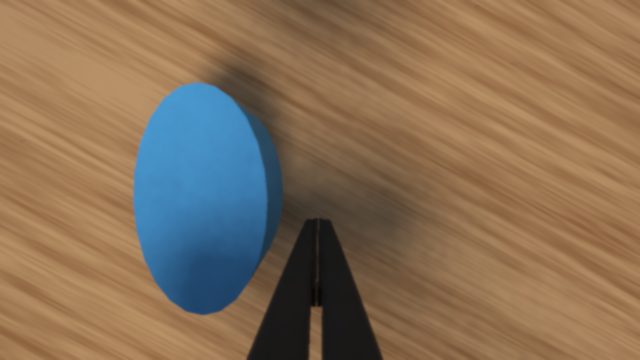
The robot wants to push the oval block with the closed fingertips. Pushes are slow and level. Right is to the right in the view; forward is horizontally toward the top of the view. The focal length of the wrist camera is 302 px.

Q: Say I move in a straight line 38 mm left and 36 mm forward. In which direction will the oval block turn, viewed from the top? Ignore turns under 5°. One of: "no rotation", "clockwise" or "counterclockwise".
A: counterclockwise

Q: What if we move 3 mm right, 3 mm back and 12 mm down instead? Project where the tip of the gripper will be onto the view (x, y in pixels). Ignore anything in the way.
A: [324, 226]

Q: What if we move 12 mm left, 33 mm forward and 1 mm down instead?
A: [290, 148]
